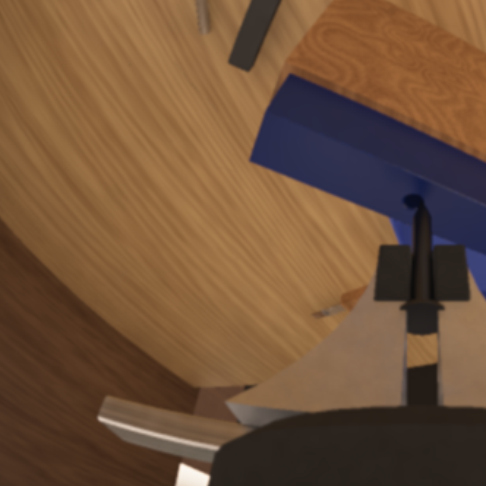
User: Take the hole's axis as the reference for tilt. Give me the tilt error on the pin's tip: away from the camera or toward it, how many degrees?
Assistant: Away from the camera, 4°

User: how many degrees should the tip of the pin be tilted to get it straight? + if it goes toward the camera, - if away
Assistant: +4°

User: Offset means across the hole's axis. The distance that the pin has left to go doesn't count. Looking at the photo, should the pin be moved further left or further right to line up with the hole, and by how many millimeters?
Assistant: Further left, 2.7 mm

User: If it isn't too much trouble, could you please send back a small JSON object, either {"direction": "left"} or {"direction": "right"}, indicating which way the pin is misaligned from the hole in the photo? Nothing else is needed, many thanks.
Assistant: {"direction": "right"}
